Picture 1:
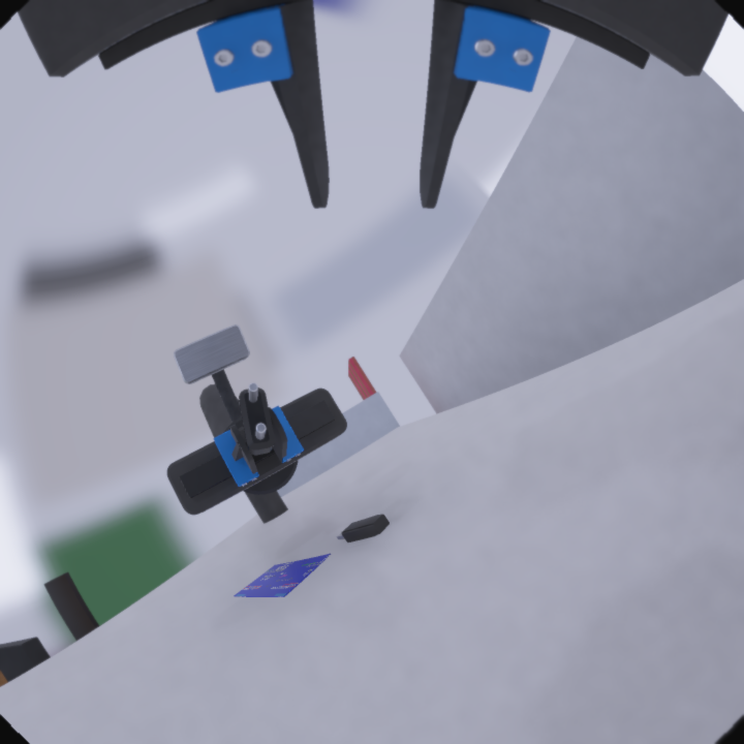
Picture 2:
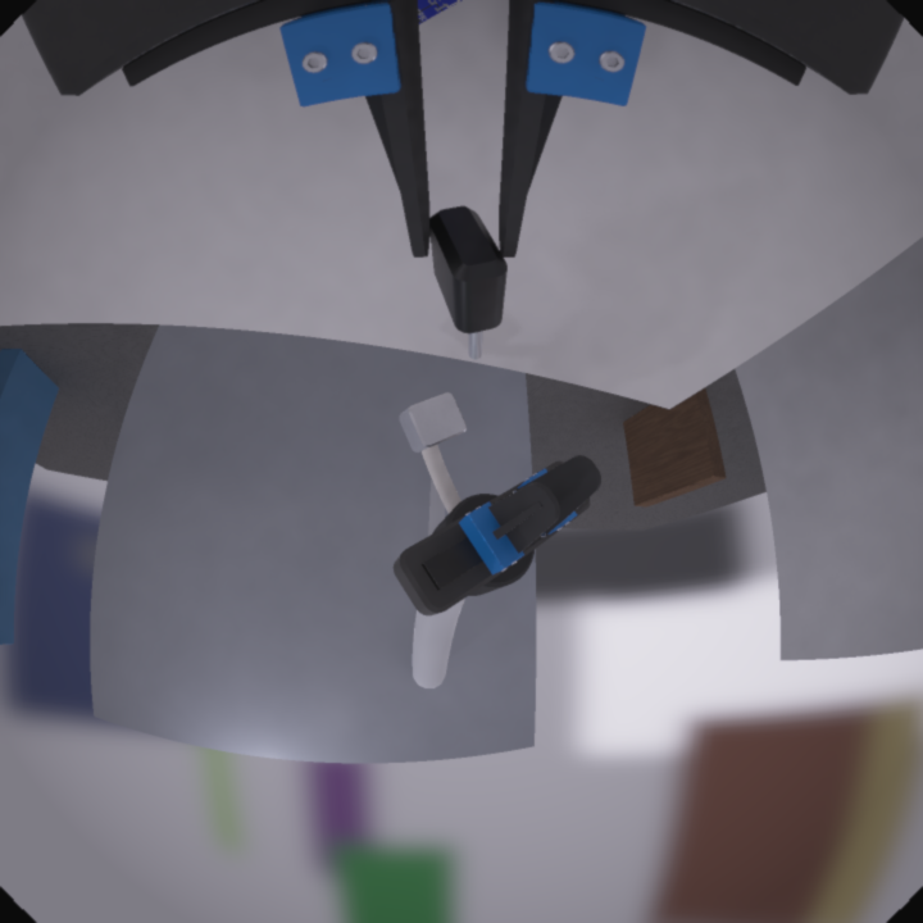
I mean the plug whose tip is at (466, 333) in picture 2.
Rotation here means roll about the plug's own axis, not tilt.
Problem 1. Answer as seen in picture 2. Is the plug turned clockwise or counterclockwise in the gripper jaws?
Counterclockwise
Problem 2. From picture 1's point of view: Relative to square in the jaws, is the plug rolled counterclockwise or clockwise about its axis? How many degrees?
Clockwise, 17°
